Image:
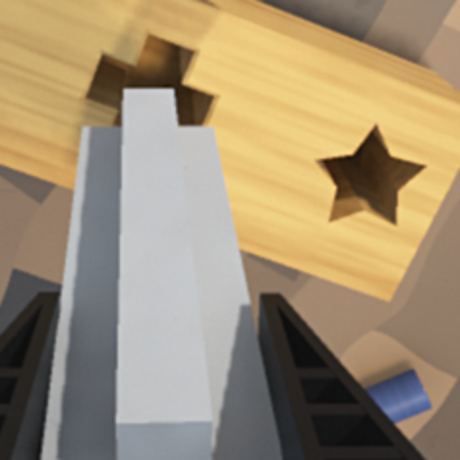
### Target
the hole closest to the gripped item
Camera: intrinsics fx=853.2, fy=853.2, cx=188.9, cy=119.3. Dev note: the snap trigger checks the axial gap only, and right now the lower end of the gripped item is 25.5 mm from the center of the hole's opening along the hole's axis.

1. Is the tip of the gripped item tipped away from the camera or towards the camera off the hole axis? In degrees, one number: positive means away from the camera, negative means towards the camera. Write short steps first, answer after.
Tip at [148, 148]
50 mm back along its center line: [154, 293]
If it were straight, that would be at [141, 258]
The difference has a component of 35.2 px away from the camera
At about 5.95 px/mm, that's 35.2 / 5.95 = 5.9 mm
Its back end leans asin(5.9 / 50) = 7° that way, so its tip points towards the camera
Answer: -7

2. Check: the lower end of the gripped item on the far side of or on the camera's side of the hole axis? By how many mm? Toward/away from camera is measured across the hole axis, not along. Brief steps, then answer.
Tip at [148, 148], hole at [150, 98]
Gap along the axis ≈ 25.5 mm
Pushed straight in, it lands at [150, 112]
Its miss has a component of 14.0 px away from the camera
Scale that way ≈ 4.1 px/mm
Offset = 14.0 / 4.1 = 3.4 mm
Answer: 3.4 mm to the far side

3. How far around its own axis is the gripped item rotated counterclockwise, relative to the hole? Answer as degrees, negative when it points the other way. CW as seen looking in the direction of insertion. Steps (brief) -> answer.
Across its tip, its midline runs from [83, 148] to [212, 148]
Matched to the hole, that would run from [86, 128] to [207, 168]
So it's rolled about 21° counterclockwise
Answer: 21

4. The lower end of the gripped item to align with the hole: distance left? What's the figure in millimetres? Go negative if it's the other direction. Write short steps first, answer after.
Tip at [148, 148], hole at [150, 98]
Gap along the axis ≈ 25.5 mm
Pushed straight in, it lands at [150, 112]
Its miss has a component of 1.0 px right
Scale that way ≈ 4.28 px/mm
Offset = 1.0 / 4.28 = 0.2 mm
Answer: 0.2

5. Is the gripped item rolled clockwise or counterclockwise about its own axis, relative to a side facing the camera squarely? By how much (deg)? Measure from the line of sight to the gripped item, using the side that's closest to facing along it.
2 degrees clockwise

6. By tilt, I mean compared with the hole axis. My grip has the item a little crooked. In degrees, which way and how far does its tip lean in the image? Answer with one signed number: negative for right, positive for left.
3°

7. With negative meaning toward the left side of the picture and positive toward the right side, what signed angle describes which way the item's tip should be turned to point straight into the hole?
+3°

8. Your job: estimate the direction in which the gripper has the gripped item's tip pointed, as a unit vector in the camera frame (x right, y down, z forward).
[-0.06, -0.41, 0.91]
